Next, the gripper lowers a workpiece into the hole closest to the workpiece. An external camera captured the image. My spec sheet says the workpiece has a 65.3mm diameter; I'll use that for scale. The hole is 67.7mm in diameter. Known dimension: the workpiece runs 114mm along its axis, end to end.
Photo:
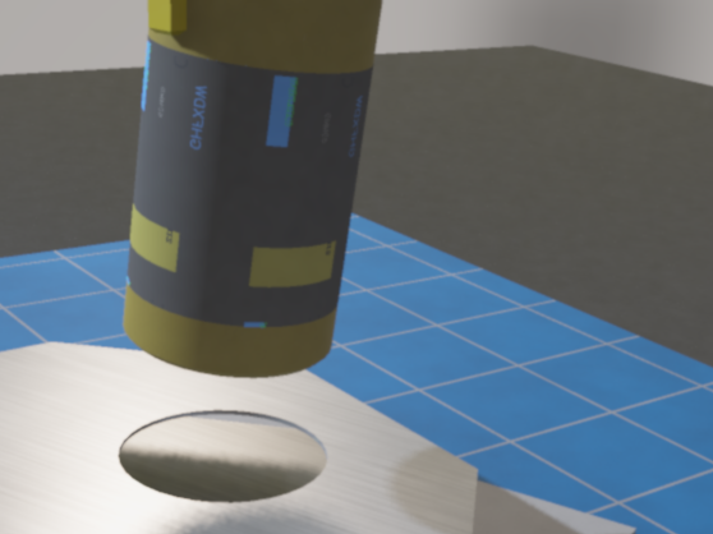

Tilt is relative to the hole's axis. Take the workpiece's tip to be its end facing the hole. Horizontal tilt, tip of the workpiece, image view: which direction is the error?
Left

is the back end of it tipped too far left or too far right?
right
